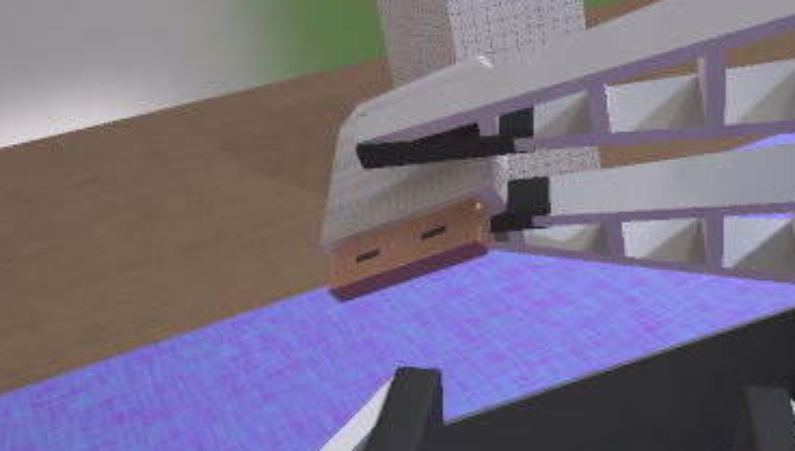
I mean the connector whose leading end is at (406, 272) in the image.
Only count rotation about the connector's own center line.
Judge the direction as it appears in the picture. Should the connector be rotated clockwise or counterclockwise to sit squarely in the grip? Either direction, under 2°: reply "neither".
clockwise
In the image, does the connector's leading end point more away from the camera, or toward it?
toward
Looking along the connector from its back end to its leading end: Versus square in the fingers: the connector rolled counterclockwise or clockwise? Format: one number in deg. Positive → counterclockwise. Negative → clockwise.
-20
